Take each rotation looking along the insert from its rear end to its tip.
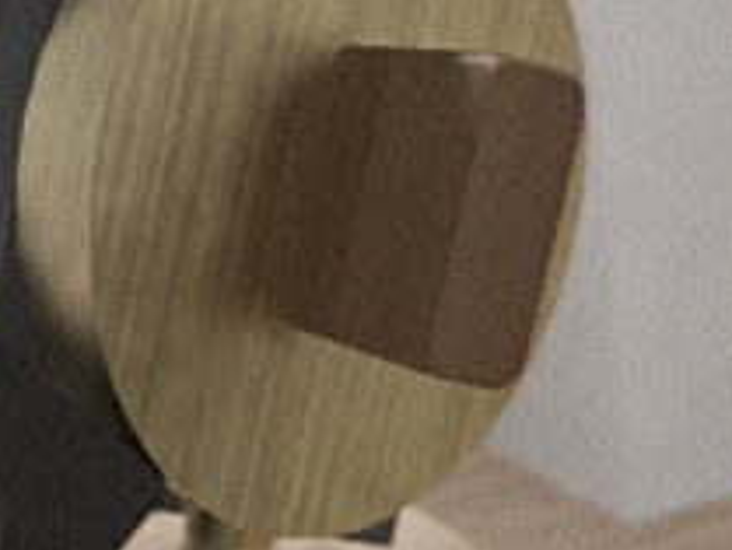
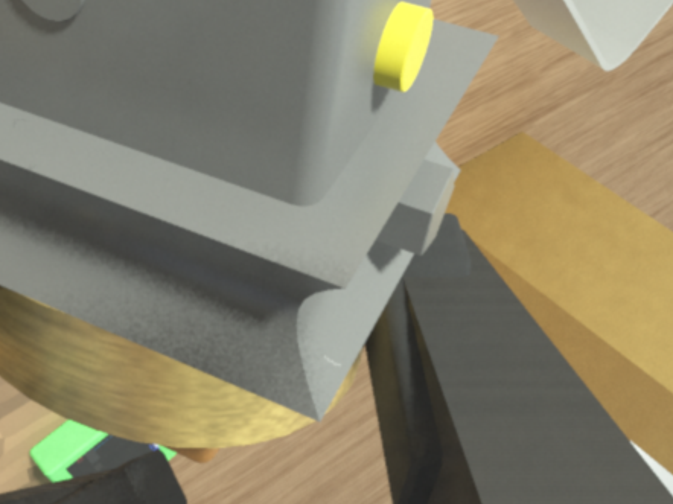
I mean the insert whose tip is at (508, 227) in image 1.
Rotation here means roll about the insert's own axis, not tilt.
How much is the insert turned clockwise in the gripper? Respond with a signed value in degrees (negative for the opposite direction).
29.0
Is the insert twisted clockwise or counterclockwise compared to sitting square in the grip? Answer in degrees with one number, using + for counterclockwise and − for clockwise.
-29.0
